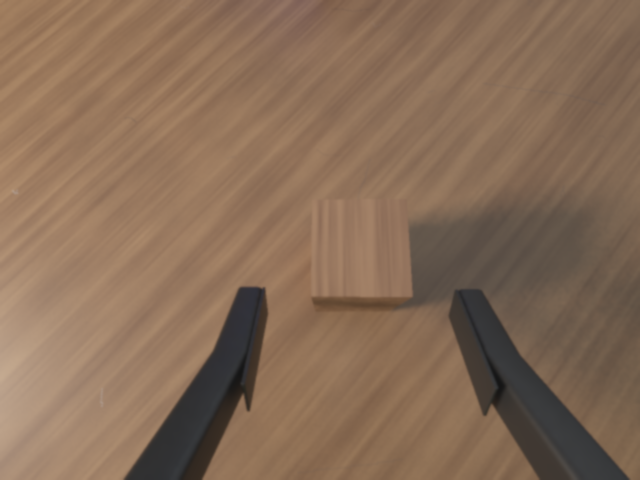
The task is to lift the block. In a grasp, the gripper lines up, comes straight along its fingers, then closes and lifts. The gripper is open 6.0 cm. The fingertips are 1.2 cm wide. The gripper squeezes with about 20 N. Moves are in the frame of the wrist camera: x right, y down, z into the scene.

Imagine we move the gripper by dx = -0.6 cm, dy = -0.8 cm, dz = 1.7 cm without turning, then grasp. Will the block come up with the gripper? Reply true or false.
true

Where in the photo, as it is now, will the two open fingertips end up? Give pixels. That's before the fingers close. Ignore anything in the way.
(256, 272) and (419, 274)
